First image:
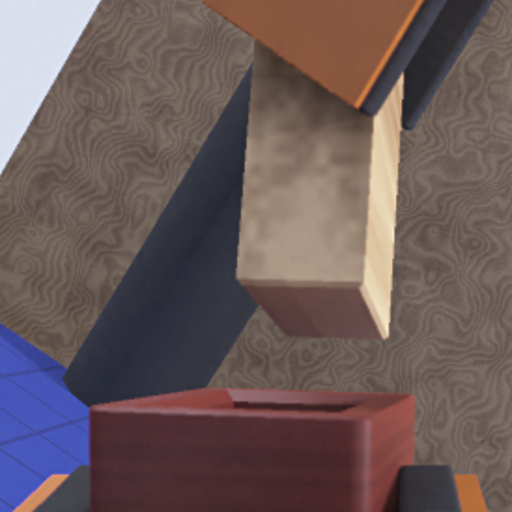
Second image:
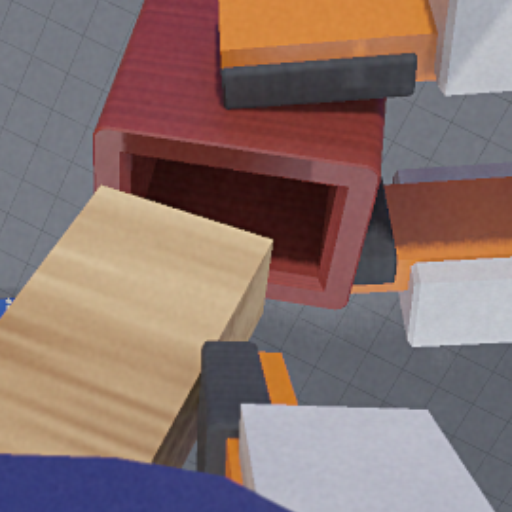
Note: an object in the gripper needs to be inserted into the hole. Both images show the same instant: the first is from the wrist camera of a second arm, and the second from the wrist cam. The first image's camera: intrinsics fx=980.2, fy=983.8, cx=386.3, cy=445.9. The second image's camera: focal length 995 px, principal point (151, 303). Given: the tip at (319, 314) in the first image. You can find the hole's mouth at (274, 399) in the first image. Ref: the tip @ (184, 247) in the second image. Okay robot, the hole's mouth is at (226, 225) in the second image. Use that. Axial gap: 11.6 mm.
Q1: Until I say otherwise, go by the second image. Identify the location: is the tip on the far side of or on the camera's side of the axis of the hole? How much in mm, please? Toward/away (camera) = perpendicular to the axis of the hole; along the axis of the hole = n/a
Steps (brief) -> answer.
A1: The second image: tip at (184, 247), hole at (226, 225)
The first image: tip at (319, 314), hole at (274, 399)
Let g be the gap along the axis, d the offset away from the second image's camera, and s the offset to the right in the second image
s ≈ -5.8 mm
In the second image it looks 4.8 mm out along the axis: 0.69 g + 0.72 d + 0.02 s = 4.8
In the first image it looks 11.8 mm out along the axis: 1.0 g + 0.02 d - 0.06 s = 11.8
Solving: g = 11.5 mm, d = -4.2 mm
Answer: Camera's side, 4.2 mm

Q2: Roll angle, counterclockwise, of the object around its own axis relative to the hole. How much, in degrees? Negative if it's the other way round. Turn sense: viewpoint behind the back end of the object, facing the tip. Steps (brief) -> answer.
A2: Across its tip, its midline runs from (107, 221) to (265, 273)
Matched to the hole, that would run from (107, 220) to (265, 275)
So it's rolled about 1° counterclockwise
Answer: +1

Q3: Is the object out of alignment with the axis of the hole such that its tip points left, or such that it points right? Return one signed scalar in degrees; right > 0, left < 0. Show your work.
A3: Tip at (184, 247)
30 mm back along its center line: (98, 383)
If it were straight, that would be at (146, 397)
The difference has a component of 49.7 px left
At about 7.15 px/mm, that's 49.7 / 7.15 = 7.0 mm
Its back end leans asin(7.0 / 30) = 13° that way, so its tip points right
Answer: +13

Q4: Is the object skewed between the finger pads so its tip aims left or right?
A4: Right
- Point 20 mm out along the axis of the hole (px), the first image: (276, 249)
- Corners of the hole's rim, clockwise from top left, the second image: (129, 161), (336, 193), (316, 284), (128, 253)
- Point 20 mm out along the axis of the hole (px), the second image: (207, 312)
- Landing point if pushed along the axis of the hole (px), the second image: (197, 198)
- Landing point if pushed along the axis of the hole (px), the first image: (317, 398)

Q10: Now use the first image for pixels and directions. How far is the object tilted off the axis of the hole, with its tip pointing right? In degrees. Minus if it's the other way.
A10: -3

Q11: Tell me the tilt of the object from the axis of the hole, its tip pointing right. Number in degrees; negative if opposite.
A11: -3
